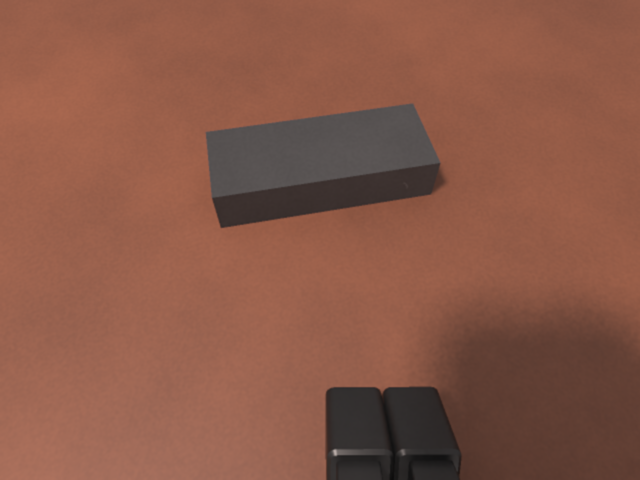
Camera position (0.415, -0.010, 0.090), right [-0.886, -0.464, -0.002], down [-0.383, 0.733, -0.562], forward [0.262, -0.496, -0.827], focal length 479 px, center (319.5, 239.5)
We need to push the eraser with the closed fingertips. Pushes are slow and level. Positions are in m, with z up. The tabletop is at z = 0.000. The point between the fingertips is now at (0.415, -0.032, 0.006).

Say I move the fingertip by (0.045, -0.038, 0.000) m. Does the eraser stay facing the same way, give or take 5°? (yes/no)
no
